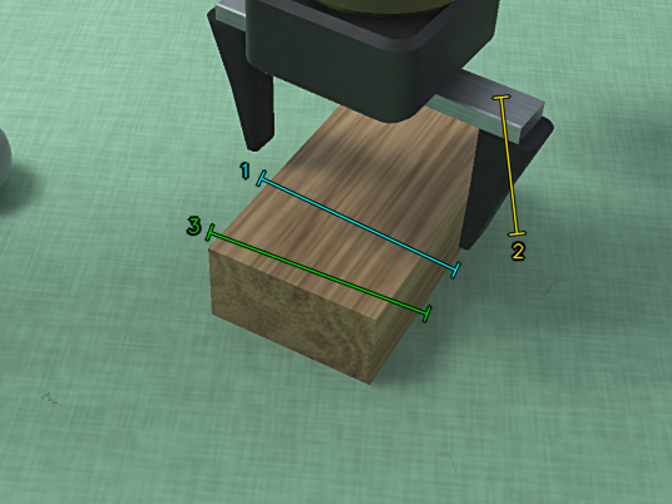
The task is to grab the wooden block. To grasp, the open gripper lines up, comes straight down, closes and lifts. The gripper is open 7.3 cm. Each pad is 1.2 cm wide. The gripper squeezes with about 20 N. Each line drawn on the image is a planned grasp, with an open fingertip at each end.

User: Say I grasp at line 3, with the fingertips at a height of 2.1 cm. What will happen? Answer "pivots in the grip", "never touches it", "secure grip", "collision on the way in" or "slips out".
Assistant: secure grip
